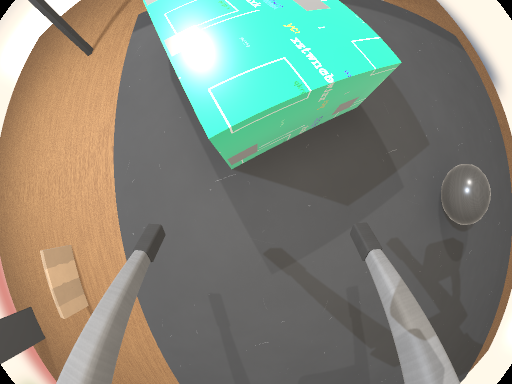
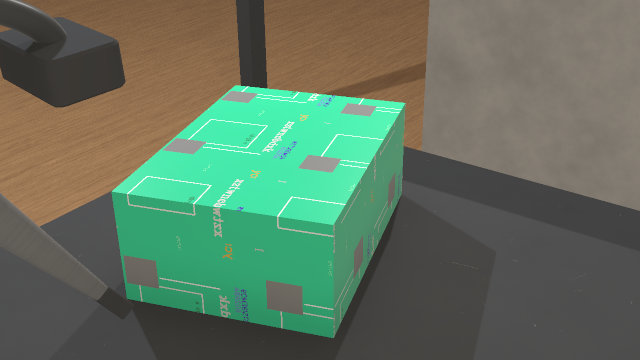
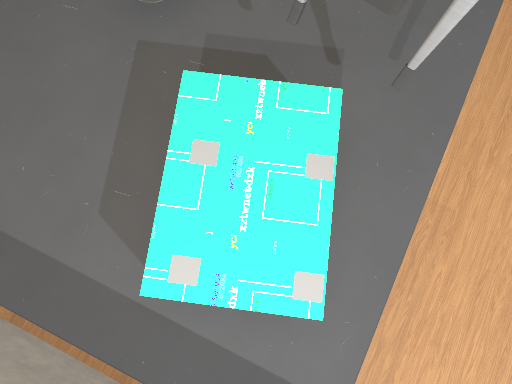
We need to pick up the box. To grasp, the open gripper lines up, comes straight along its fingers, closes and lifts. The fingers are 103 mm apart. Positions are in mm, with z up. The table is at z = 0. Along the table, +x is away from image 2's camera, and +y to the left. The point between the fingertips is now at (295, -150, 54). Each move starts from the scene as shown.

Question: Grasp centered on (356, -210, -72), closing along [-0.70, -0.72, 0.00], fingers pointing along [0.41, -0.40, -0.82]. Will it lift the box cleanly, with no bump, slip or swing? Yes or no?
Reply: No

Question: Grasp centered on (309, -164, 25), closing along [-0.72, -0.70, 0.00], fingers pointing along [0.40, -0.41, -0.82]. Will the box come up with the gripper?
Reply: No
